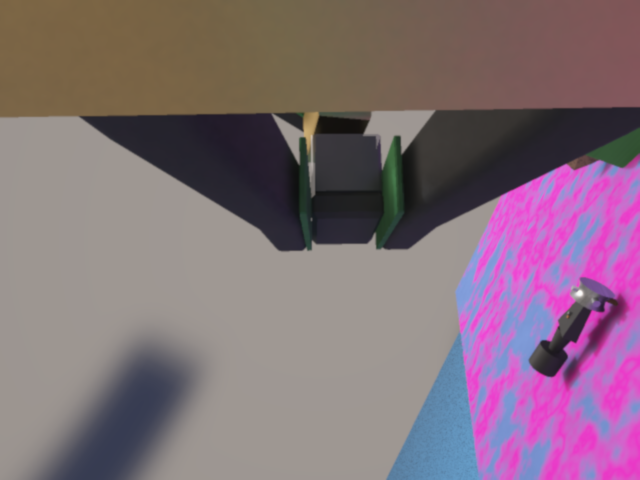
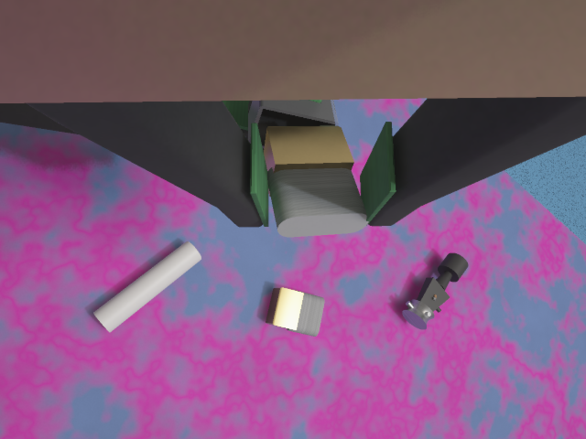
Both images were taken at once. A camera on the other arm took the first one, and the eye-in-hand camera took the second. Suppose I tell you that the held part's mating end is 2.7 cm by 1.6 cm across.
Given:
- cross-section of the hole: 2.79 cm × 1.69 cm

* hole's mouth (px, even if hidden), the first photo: (342, 157)
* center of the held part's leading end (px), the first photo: (335, 142)
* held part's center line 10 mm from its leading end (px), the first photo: (334, 116)
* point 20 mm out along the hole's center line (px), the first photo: (340, 100)
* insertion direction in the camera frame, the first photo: [0.01, 0.97, -0.26]
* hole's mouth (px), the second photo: (292, 134)
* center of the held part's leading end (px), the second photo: (300, 142)
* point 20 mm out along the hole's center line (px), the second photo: (296, 172)
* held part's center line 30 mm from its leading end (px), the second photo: (318, 205)
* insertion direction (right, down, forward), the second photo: [-0.07, -0.79, 0.61]
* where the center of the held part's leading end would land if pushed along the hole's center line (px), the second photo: (299, 131)
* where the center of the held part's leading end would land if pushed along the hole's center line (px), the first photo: (336, 160)

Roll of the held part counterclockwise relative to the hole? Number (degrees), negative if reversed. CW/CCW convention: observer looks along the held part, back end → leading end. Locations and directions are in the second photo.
9.3

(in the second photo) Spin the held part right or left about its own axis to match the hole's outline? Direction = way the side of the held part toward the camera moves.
right

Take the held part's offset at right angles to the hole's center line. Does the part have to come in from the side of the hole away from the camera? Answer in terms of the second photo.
No

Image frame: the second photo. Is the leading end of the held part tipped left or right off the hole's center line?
left

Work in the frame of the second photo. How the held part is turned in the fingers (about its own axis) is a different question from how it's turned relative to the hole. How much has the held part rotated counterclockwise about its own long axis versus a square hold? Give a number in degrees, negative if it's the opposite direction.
-9.8

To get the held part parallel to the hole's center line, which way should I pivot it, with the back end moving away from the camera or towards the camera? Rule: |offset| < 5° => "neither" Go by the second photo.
neither
